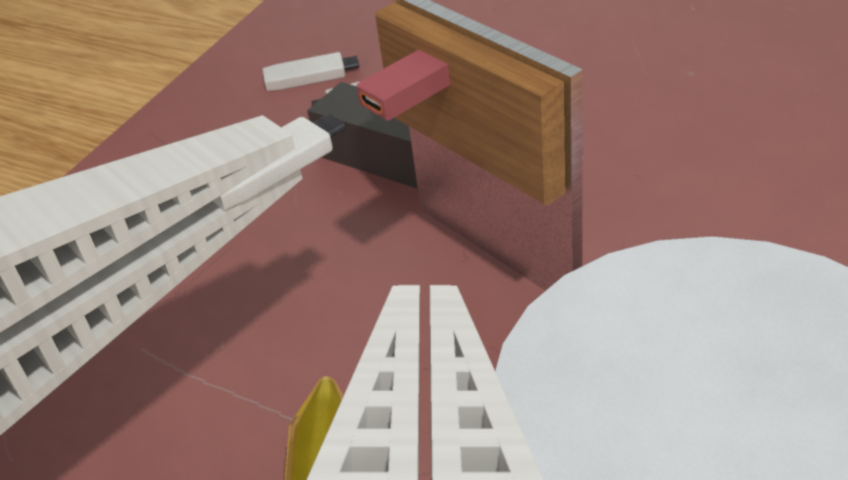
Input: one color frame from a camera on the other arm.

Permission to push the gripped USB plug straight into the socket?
Yes. It's lined up and straight, so slide it straight in.

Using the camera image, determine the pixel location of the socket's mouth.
(371,102)

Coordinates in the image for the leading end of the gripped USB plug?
(337,121)

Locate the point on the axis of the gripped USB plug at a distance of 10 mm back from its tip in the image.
(308,138)

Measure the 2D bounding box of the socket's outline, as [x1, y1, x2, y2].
[361, 94, 380, 110]

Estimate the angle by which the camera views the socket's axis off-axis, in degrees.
62

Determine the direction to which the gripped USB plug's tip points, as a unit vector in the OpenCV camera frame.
[0.75, -0.50, 0.44]

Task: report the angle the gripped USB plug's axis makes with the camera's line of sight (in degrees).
64

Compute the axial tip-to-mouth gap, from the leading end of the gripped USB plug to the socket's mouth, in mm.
11.9

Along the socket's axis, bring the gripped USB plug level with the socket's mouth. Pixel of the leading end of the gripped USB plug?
(370,102)

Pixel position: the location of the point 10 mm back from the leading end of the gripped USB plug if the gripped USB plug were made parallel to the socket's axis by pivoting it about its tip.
(308,138)
